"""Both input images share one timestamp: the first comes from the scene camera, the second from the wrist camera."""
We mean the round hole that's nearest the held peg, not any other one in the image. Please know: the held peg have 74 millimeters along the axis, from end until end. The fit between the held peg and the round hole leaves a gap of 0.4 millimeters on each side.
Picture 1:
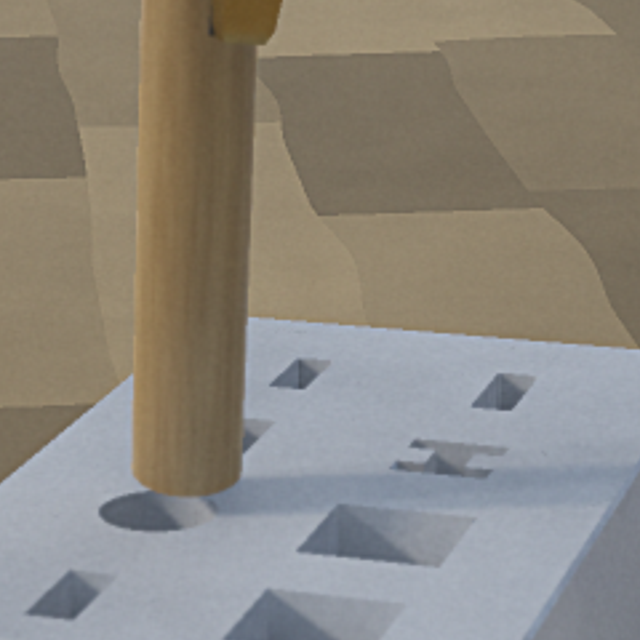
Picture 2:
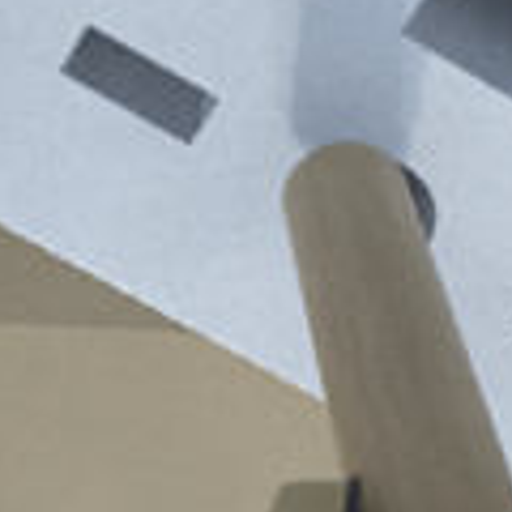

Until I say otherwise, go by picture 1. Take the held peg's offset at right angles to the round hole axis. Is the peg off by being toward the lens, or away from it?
Away from the lens, 3 mm.
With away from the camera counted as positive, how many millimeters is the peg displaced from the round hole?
3 mm
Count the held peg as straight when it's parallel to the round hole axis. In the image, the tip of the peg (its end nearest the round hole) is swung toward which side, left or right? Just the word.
left
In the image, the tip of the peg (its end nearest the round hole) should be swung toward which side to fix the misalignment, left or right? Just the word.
right
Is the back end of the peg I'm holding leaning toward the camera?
Yes.
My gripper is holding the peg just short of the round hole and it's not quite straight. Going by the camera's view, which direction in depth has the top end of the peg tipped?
Toward the camera
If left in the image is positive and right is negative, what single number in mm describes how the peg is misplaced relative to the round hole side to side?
-3 mm
